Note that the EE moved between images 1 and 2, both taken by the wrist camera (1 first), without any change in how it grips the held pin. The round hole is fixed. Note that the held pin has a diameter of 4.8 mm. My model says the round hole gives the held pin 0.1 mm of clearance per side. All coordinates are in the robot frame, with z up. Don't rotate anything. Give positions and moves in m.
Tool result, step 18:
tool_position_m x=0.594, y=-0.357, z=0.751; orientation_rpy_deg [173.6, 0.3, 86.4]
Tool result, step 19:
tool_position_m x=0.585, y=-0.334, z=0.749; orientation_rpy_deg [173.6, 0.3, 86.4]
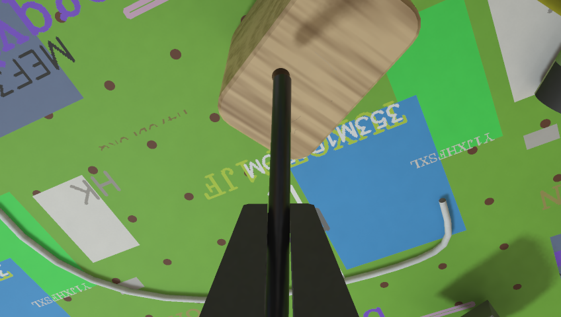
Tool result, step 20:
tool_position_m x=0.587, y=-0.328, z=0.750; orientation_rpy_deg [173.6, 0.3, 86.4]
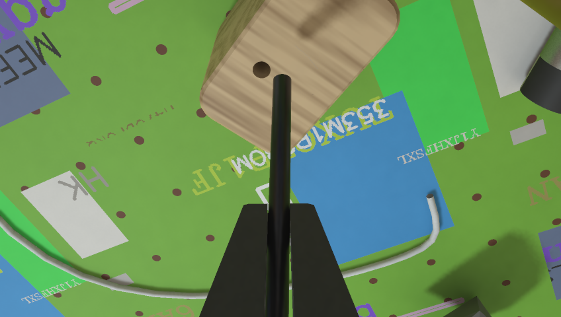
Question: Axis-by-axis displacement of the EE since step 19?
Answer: x=0.002, y=0.006, z=0.001
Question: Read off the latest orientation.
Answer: [173.6, 0.3, 86.4]
